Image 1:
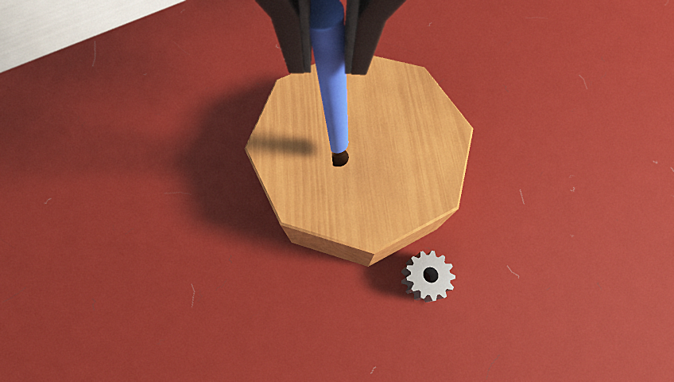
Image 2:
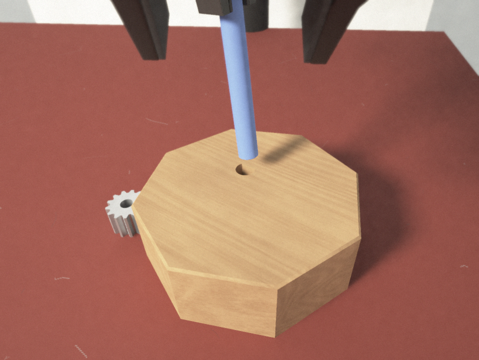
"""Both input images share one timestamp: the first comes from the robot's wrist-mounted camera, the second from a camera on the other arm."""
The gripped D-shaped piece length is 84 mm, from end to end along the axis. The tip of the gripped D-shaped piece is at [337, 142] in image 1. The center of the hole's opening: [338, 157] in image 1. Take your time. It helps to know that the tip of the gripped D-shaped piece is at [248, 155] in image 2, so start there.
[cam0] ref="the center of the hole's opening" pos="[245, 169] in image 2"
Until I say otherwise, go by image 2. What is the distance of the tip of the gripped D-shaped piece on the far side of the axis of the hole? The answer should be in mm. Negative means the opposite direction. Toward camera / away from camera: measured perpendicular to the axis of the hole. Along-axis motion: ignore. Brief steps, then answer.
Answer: Image 2: leading end at [248, 155], hole at [245, 169]
Image 1: leading end at [337, 142], hole at [338, 157]
Let g be the gap along the axis, d the offset away from image 2's camera, and s the offset to the right in image 2
s ≈ 2.0 mm
In image 2 it looks 7.3 mm out along the axis: 0.79 g + 0.62 d = 7.3
In image 1 it looks 6.7 mm out along the axis: 0.45 g - 0.57 d + 0.69 s = 6.7
Solving: g = 10.2 mm, d = -1.3 mm
=> -1.3
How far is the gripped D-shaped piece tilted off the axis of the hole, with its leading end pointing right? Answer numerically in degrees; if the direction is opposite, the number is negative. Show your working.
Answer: Leading end at [248, 155]
50 mm back along its center line: [236, 57]
If it were straight, that would be at [246, 61]
The difference has a component of 9.3 px left
At about 2.28 px/mm, that's 9.3 / 2.28 = 4.1 mm
Its back end leans asin(4.1 / 50) = 5° that way, so its leading end points right
=> 5
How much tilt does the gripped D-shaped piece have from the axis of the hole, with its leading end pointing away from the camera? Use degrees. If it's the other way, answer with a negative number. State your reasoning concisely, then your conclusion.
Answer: Leading end at [248, 155]
50 mm back along its center line: [236, 57]
If it were straight, that would be at [246, 61]
The difference has a component of 4.9 px away from the camera
At about 0.86 px/mm, that's 4.9 / 0.86 = 5.7 mm
Its back end leans asin(5.7 / 50) = 7° that way, so its leading end points toward the camera
=> -7
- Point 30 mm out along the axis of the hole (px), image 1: [337, 124]
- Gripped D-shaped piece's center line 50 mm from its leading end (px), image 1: [330, 87]
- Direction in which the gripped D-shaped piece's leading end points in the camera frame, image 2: [0.12, 0.83, 0.54]
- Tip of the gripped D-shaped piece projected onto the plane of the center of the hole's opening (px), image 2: [248, 170]
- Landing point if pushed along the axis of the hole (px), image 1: [337, 153]
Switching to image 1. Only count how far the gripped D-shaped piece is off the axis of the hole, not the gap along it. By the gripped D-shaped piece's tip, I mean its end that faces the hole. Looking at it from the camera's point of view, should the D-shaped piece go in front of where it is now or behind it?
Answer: front
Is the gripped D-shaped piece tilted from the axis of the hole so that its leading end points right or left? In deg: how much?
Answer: Right, 2°
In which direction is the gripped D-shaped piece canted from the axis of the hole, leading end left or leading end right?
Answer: Right
